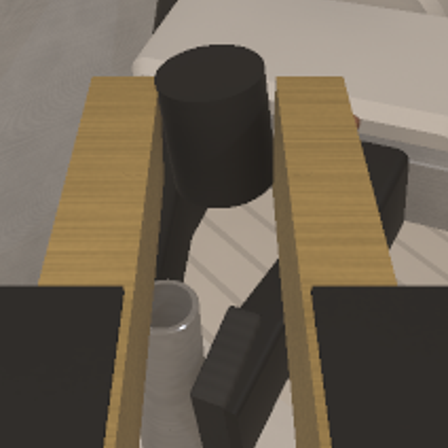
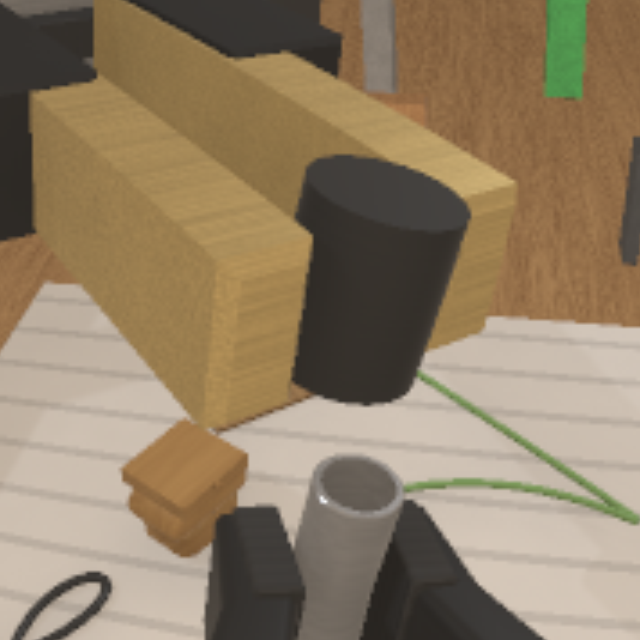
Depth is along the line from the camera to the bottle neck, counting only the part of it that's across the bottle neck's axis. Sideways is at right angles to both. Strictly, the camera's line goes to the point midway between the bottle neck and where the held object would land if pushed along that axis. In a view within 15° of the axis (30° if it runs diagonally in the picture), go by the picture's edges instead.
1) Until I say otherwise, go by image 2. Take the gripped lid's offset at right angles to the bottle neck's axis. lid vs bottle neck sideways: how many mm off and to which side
6.3 mm, left
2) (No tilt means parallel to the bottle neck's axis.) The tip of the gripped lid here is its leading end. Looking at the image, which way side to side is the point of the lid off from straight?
Left
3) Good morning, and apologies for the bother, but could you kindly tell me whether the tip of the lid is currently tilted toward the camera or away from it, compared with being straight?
Toward
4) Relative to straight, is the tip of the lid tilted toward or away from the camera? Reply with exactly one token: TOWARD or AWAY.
TOWARD
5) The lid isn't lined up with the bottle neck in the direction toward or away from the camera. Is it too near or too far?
Too near
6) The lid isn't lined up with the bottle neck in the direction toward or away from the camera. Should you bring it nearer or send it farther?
Farther
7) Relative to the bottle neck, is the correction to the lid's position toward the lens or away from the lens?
Away from the lens
